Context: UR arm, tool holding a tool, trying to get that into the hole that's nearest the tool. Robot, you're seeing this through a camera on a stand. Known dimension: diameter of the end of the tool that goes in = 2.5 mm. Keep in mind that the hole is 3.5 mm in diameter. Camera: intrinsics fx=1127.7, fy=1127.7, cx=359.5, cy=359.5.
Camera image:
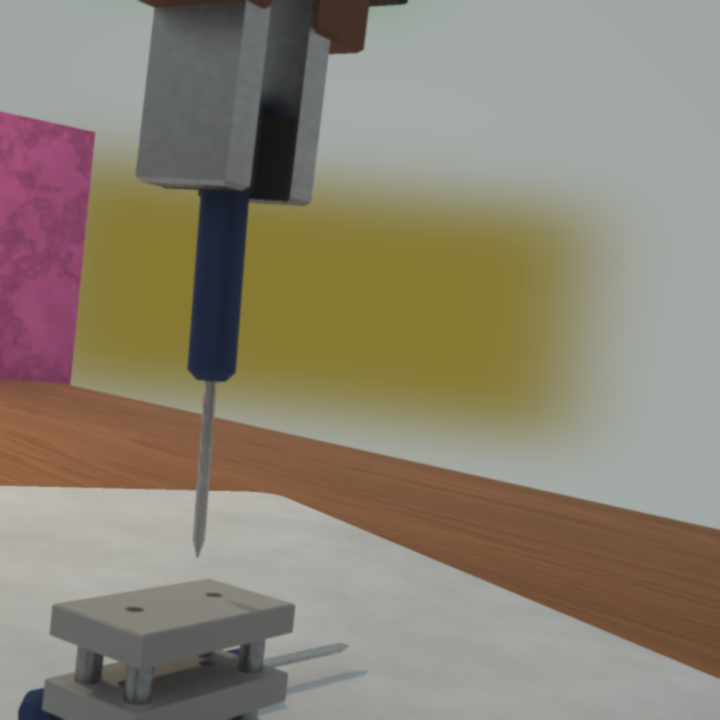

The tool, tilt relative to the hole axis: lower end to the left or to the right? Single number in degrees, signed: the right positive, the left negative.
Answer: 1
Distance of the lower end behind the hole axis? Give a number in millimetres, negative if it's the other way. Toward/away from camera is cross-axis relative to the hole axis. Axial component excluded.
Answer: 3.6
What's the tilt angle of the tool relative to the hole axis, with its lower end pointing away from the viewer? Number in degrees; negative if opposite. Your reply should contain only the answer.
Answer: -1
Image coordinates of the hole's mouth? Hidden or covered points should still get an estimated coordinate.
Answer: (214, 595)
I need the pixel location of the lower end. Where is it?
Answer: (197, 557)
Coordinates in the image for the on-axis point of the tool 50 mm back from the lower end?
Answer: (215, 314)
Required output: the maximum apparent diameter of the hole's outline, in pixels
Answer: 17 px
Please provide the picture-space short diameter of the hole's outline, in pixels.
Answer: 4 px
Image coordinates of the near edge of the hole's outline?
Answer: (214, 597)
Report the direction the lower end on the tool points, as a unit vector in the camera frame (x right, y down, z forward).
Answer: [-0.08, 1.00, 0.00]
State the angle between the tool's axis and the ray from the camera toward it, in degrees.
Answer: 79 deg
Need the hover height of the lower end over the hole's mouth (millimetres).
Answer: 6.5 mm
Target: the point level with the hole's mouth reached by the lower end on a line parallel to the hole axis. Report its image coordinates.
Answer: (194, 589)
